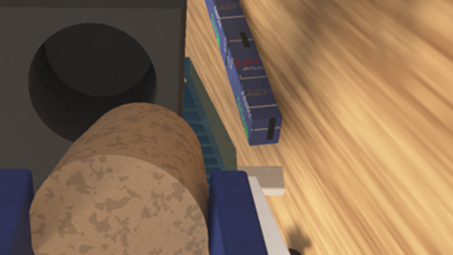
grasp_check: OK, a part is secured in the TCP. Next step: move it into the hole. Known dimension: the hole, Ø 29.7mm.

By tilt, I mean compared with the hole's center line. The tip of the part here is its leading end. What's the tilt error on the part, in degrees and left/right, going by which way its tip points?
8.4° right
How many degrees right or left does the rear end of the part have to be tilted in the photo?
8.4° right.
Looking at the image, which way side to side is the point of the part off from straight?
Right
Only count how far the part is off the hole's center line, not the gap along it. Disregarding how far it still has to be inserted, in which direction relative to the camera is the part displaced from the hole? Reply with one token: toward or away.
away
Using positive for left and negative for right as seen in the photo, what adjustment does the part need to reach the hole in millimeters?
+12.2 mm
